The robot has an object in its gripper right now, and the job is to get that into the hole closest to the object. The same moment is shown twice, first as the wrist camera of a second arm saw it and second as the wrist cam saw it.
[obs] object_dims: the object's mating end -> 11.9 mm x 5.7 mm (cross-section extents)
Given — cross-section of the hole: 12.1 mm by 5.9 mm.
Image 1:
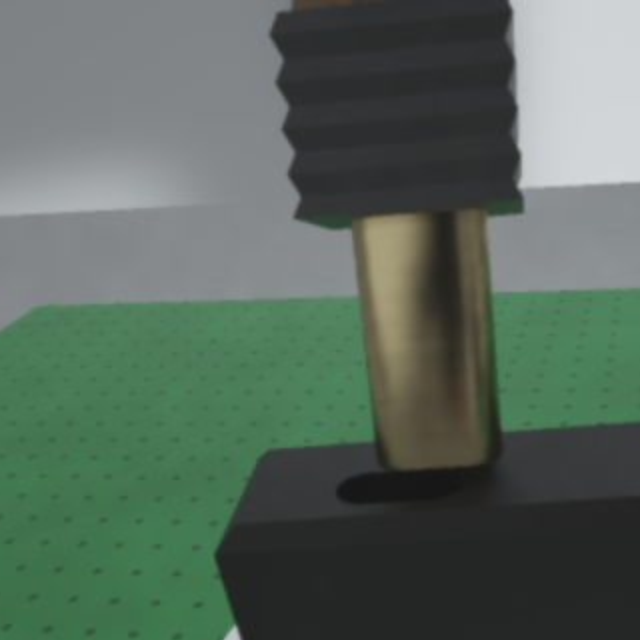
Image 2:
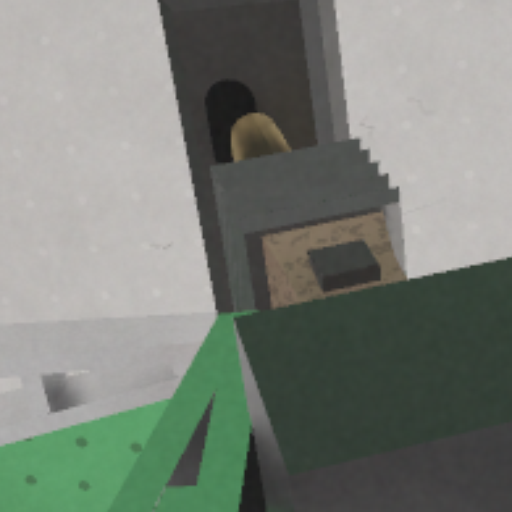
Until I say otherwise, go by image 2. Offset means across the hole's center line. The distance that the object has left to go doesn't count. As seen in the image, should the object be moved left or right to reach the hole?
Left
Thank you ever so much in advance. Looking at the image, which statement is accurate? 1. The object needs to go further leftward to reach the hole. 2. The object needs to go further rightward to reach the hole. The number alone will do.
1
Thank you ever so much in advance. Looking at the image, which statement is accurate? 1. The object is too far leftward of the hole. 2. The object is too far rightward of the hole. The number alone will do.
2
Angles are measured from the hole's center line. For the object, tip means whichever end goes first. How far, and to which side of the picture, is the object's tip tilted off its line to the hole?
16° to the left
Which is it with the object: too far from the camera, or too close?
Too far from the camera, 2 mm.
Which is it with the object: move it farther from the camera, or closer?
Move it closer to the camera, 2 mm.
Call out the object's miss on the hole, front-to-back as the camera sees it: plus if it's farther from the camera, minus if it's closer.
+2 mm
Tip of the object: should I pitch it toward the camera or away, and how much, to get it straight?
Toward, 7°
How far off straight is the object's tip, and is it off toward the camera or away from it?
7°, away from the camera
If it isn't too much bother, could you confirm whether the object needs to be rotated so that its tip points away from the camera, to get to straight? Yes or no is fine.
No
